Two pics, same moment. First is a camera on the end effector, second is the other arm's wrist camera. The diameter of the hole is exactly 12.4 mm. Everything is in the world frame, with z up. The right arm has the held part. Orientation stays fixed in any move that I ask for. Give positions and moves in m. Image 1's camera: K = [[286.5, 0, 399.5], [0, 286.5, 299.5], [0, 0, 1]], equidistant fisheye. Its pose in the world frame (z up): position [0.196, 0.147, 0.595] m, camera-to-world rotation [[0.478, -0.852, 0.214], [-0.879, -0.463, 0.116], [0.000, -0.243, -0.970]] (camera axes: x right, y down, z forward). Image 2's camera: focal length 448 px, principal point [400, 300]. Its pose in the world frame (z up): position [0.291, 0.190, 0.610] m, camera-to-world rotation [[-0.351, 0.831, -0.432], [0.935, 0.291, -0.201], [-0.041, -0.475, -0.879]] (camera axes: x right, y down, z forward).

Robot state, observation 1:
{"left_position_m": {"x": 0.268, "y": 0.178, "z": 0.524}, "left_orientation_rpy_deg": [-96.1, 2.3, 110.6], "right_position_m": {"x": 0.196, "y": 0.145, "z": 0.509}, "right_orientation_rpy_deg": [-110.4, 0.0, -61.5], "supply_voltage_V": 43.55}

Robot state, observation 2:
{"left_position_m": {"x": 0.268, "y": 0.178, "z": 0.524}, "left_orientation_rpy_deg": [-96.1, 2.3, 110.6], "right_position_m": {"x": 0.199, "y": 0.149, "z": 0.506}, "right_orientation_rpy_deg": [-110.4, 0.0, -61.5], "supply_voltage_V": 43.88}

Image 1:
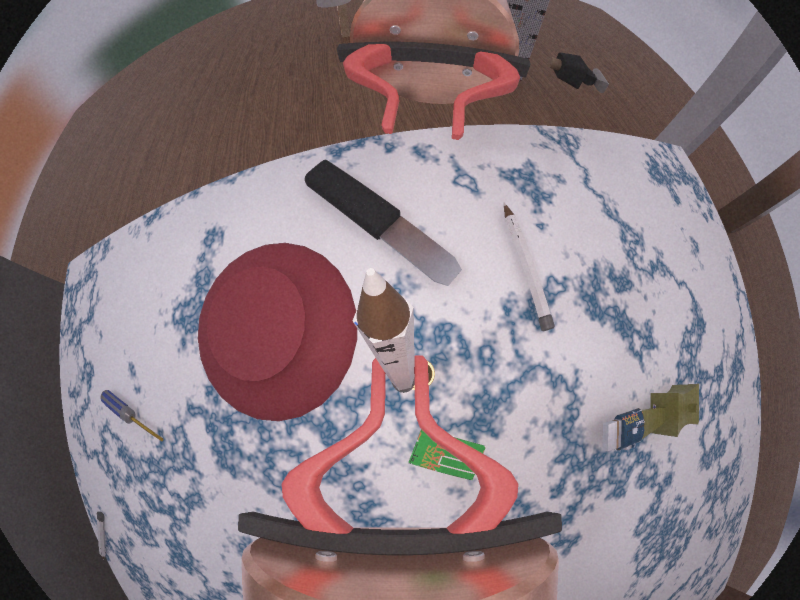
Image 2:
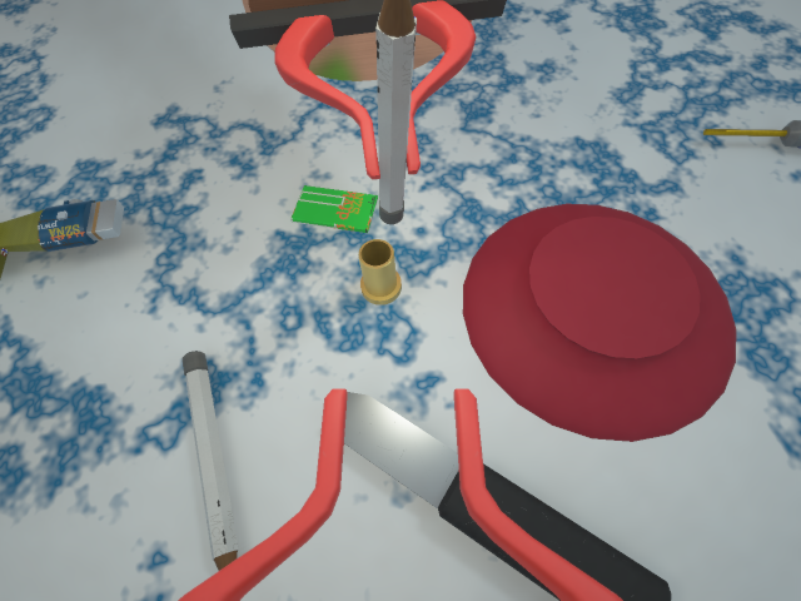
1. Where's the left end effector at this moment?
{"x": 0.268, "y": 0.178, "z": 0.524}
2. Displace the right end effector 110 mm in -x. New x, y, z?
{"x": 0.089, "y": 0.149, "z": 0.506}
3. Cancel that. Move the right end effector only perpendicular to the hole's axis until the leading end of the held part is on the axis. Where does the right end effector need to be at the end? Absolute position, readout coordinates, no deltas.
{"x": 0.205, "y": 0.144, "z": 0.506}
